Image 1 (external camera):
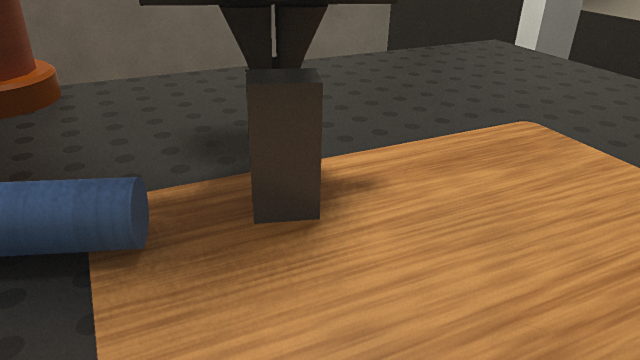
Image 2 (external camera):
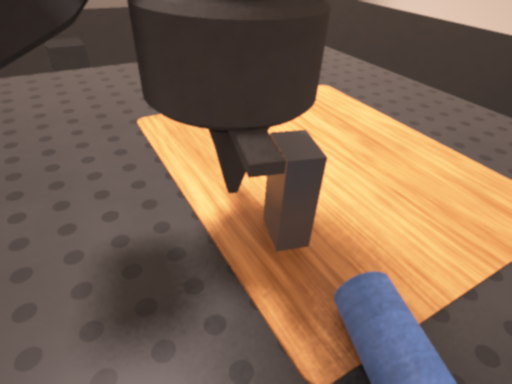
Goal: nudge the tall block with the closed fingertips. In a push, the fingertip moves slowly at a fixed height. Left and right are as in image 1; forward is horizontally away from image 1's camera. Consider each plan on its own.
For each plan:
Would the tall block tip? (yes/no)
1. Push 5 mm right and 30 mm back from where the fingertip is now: yes
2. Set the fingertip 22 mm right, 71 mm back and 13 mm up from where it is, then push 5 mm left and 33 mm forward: yes
